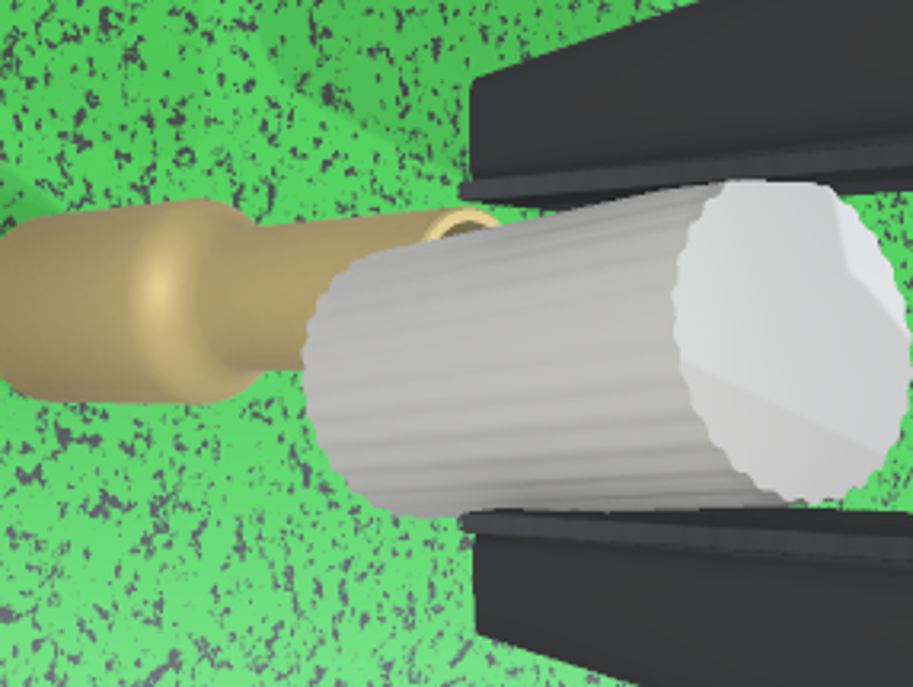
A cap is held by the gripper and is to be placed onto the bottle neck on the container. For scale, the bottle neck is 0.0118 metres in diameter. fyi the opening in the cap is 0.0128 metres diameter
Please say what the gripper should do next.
Swing the cap's tail end 6 degrees down in the image and 5 degrees away from the camera, pivoting on its leading end. Shift the cap 6.3 mm up in the image and 15.7 mm away from the camera. Then guide it straight on.
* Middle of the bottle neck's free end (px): (471, 288)
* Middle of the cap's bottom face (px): (408, 383)
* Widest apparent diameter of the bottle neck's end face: 164 px
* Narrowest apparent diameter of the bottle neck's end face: 111 px
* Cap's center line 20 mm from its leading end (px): (714, 345)
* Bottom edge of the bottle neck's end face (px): (473, 370)
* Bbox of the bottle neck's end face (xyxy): [414, 206, 526, 370]
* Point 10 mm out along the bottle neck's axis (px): (610, 281)
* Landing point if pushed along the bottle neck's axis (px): (315, 383)
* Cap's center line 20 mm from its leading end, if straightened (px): (738, 385)
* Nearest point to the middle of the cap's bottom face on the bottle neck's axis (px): (567, 283)
